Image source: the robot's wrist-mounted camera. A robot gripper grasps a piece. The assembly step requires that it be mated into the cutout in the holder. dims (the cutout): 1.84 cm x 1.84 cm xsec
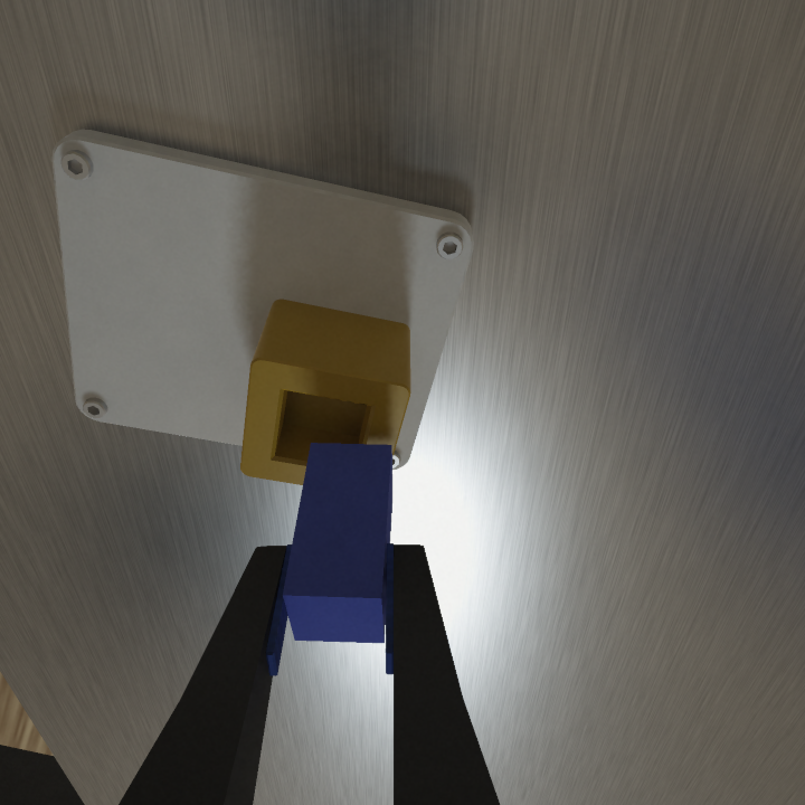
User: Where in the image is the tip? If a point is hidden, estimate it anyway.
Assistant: [353, 469]
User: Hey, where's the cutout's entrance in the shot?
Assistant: [321, 433]
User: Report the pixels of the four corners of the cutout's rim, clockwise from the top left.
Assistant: [283, 392], [371, 408], [356, 471], [274, 458]
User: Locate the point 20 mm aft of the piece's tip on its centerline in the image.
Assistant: [343, 553]
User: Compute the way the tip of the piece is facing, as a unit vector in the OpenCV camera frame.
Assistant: [0.04, -0.70, 0.71]
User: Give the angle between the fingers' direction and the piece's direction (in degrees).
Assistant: 14
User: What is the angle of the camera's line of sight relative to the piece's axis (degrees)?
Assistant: 51
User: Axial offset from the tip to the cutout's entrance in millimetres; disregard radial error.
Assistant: 8 mm
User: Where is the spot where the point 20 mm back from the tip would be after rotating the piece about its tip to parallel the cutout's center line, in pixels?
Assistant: [346, 543]
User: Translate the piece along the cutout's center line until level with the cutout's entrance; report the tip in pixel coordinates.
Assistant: [356, 444]
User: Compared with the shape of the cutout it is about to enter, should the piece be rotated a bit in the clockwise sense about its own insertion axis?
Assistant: Yes
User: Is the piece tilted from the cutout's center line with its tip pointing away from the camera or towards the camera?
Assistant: towards
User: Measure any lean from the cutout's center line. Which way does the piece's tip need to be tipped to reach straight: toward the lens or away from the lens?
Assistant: Away from the lens, by 8°.
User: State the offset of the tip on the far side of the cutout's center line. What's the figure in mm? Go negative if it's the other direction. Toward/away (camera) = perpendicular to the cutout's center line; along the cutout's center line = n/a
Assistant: 2
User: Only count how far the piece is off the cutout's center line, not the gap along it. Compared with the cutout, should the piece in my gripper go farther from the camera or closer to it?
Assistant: It should go closer to the camera.
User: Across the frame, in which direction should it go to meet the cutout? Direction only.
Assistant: left
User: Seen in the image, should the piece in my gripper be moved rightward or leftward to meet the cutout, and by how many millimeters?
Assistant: Leftward, 8 mm
